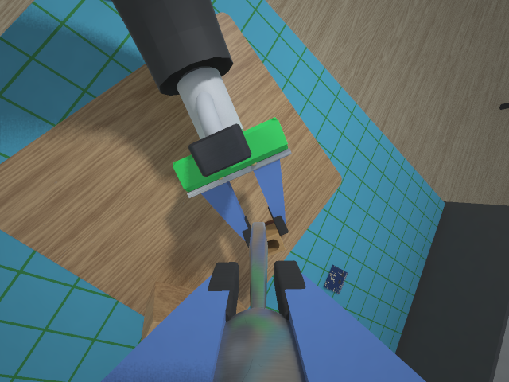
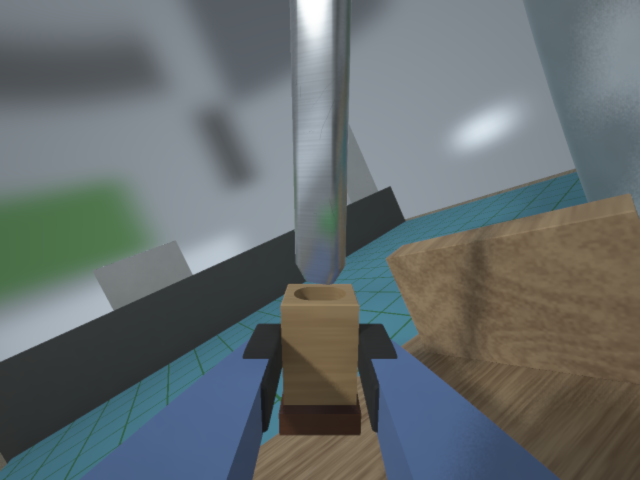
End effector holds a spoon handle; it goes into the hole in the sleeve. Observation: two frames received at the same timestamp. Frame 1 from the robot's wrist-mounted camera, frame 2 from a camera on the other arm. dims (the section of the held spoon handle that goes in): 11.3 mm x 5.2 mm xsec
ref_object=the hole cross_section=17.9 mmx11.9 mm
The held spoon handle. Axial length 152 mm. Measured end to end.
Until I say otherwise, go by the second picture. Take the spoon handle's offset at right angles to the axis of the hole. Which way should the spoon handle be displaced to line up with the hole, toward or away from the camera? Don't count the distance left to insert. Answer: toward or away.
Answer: away
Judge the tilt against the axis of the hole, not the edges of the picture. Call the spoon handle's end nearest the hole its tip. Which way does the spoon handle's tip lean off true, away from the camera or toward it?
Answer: Away
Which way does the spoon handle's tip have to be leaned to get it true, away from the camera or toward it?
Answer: Toward
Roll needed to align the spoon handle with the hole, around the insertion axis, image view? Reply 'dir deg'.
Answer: ccw 22
